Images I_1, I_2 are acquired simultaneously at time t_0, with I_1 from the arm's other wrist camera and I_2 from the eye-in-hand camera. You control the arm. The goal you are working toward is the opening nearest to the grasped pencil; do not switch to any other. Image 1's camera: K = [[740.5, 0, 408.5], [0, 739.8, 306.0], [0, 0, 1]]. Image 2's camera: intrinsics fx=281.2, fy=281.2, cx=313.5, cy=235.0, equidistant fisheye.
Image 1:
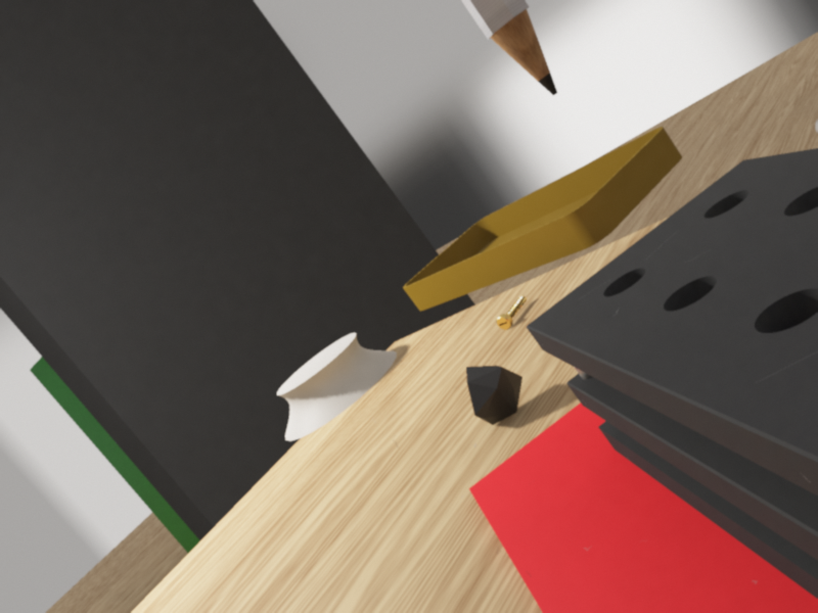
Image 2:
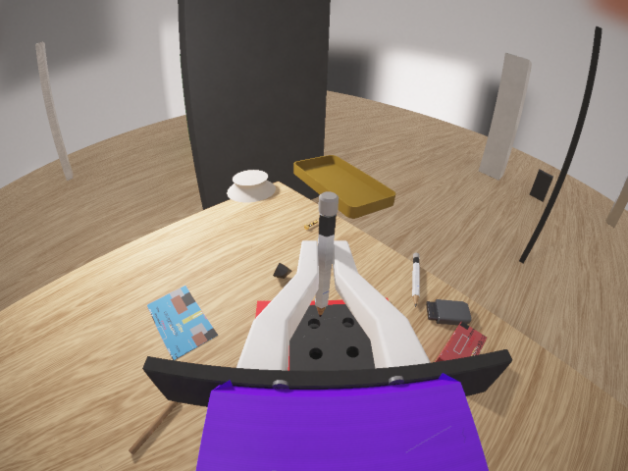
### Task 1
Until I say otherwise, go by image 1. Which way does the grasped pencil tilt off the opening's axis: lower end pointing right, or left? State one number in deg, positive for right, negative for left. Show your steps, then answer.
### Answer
Lower end at [555, 94]
10 mm back along its center line: [524, 47]
If it were straight, that would be at [524, 47]
The difference has a component of 0.0 px right
At about 5.94 px/mm, that's 0.0 / 5.94 = 0.0 mm
Its top leans asin(0.0 / 10) = 0° that way
Answer: 0

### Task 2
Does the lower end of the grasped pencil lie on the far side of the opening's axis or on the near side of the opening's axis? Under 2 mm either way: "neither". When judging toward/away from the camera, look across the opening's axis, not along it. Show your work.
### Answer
Image 1: lower end at [555, 94], opening at [689, 293]
Image 2: lower end at [320, 316], opening at [315, 353]
Let g be the gap along the axis, d the offset away from image 1's camera, and s the offset to the right in image 1
s ≈ -0.1 mm
In image 1 it looks 42.4 mm out along the axis: 0.94 g + 0.34 d = 42.4
In image 2 it looks 24.9 mm out along the axis: 0.48 g + 0.85 d - 0.21 s = 24.9
Solving: g = 43.4 mm, d = 4.8 mm
Answer: Far side

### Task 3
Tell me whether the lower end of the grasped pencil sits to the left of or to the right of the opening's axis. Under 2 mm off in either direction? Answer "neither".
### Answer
neither
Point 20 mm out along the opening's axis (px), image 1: [629, 204]
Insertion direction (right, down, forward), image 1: [0.59, 0.79, 0.16]
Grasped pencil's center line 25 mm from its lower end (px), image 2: [322, 292]
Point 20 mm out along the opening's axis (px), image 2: [316, 340]
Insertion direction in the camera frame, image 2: [-0.03, 0.79, 0.61]
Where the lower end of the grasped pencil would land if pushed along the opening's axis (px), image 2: [317, 348]
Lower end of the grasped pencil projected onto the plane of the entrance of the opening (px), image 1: [684, 285]

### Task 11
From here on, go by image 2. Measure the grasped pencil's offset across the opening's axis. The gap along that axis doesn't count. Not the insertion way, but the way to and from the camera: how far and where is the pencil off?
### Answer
4.9 mm too far from the camera

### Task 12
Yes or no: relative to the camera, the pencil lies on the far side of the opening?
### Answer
Yes
